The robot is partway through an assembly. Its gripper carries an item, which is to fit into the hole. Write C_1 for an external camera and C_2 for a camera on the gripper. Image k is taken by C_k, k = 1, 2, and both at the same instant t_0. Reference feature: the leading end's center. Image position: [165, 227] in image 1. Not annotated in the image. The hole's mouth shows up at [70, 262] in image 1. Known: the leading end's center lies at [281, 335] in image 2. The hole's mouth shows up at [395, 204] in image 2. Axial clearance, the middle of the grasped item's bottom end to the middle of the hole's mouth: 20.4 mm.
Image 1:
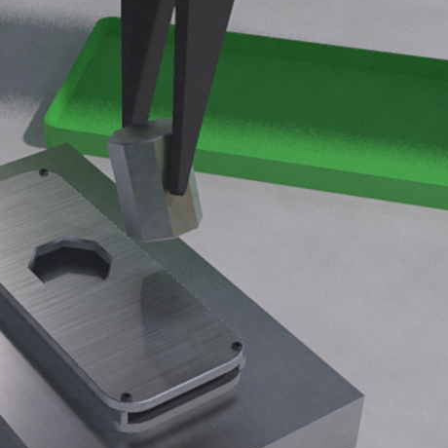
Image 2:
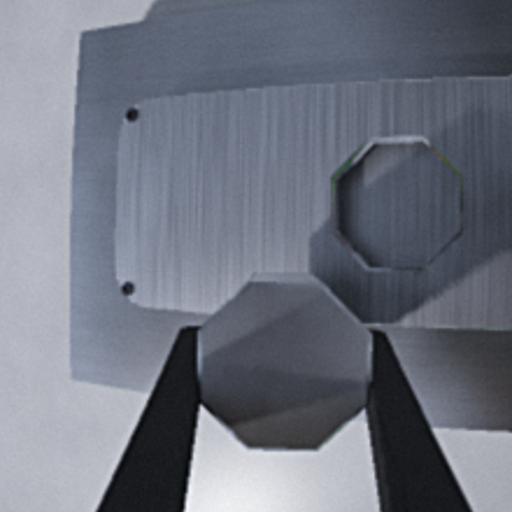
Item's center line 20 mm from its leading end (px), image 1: [156, 183]
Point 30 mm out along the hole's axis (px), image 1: [71, 206]
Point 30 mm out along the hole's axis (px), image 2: [368, 198]
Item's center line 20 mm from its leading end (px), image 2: [282, 348]
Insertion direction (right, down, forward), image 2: [0.36, 0.04, 0.93]
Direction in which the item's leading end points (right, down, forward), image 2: [-0.01, 0.05, 1.00]
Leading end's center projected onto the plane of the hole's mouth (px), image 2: [308, 324]
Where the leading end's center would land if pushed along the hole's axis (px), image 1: [163, 265]
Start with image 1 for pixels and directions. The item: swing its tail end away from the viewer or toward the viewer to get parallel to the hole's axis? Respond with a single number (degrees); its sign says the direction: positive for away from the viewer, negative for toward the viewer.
-17
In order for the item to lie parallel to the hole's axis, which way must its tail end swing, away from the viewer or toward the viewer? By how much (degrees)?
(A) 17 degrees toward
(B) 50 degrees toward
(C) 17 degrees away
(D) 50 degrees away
A
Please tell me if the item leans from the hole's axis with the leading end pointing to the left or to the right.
Right
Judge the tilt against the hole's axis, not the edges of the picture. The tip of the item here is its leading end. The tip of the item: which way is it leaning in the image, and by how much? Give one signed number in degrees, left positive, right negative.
-13°
